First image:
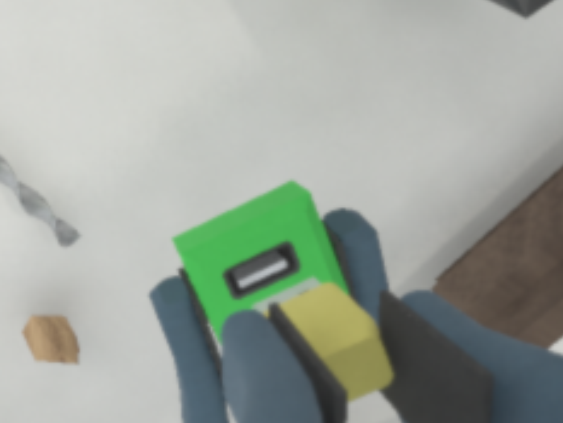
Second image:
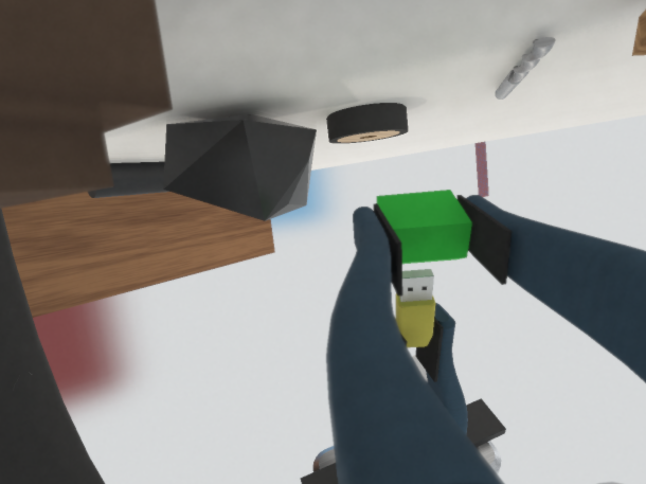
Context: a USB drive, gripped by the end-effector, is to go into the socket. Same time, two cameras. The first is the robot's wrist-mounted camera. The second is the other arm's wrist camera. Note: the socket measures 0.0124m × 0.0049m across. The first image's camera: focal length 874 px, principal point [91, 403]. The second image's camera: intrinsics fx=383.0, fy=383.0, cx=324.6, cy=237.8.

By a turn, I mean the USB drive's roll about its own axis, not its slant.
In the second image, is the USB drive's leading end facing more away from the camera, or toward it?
Toward
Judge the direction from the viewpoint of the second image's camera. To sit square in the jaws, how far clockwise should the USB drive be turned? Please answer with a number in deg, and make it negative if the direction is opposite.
-20
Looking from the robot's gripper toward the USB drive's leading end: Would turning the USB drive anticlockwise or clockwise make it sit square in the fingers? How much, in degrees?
Clockwise, 20°
